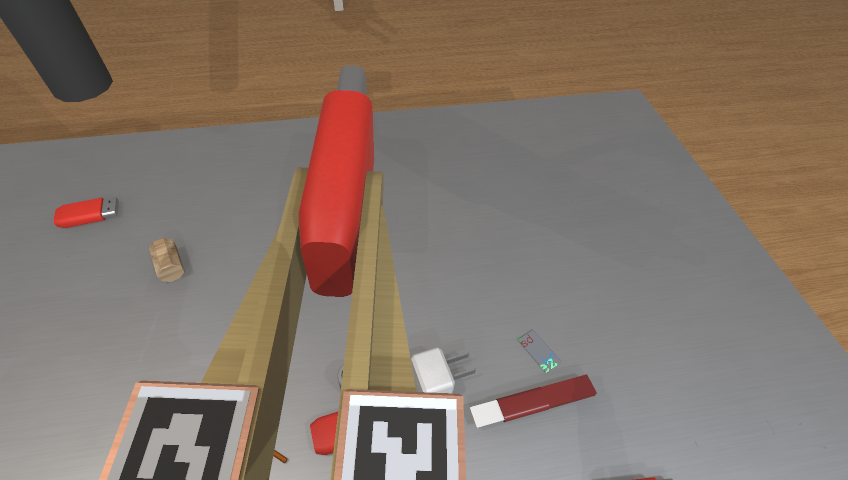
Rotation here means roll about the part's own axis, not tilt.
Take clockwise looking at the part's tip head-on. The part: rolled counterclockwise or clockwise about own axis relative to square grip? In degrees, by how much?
clockwise, 1°
